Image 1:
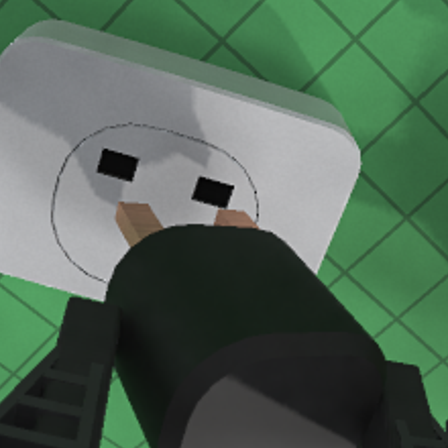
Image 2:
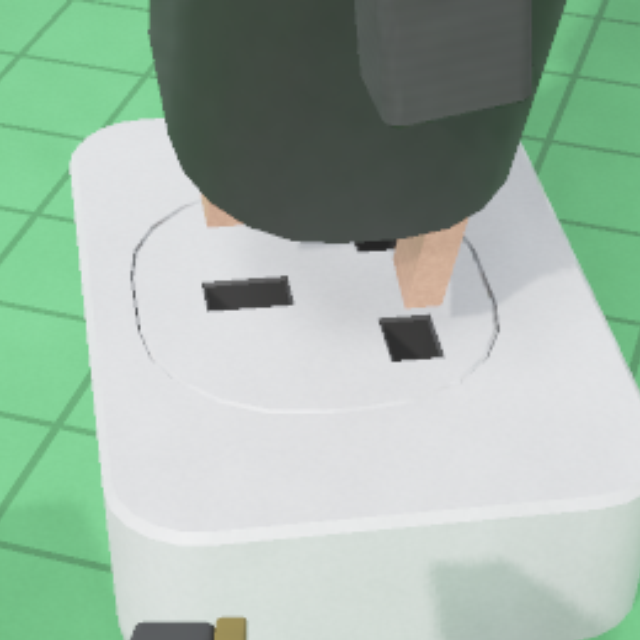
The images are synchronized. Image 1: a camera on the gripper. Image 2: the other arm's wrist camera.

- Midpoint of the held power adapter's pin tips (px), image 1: [170, 253]
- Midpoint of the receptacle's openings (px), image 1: [153, 216]
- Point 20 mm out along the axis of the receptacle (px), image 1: [147, 258]
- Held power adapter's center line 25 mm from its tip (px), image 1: [212, 319]
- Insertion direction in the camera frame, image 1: [-0.02, -0.41, 0.91]
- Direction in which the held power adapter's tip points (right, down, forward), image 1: [-0.37, -0.44, 0.82]
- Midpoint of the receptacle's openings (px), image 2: [312, 288]
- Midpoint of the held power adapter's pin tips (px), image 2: [309, 207]
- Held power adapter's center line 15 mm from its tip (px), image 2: [326, 105]
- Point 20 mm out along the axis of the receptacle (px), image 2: [314, 124]
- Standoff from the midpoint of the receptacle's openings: 13.2 mm
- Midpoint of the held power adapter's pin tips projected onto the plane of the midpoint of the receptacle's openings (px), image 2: [308, 313]
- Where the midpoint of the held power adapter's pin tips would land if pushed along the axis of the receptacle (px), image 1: [172, 226]
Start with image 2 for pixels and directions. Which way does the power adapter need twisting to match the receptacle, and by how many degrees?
Clockwise, 3°
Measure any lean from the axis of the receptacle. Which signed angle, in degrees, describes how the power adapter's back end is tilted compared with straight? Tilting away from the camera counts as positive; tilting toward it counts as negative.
-20°
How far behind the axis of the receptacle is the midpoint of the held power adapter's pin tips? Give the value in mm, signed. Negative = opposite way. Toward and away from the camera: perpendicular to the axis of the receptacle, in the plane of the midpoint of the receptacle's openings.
-5.0
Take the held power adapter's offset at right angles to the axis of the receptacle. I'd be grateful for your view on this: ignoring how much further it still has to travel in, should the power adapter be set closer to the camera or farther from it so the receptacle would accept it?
farther
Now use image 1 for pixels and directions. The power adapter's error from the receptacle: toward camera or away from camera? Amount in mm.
Away from camera, 2.1 mm.
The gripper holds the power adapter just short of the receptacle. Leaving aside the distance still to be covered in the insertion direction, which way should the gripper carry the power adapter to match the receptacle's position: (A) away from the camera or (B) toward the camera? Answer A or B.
B
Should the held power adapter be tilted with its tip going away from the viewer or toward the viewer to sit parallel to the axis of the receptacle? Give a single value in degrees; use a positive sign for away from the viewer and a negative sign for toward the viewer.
+1
